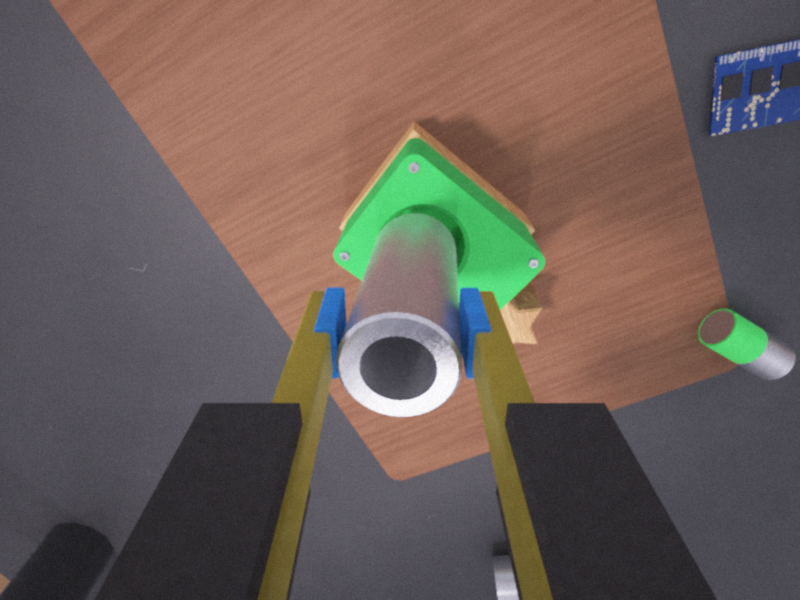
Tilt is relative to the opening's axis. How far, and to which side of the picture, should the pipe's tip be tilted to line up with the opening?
2° to the left
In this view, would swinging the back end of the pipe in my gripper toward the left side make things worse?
Yes
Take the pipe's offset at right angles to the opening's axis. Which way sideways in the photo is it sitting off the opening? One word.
left
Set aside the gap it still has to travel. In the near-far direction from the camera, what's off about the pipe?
It's too near the camera.
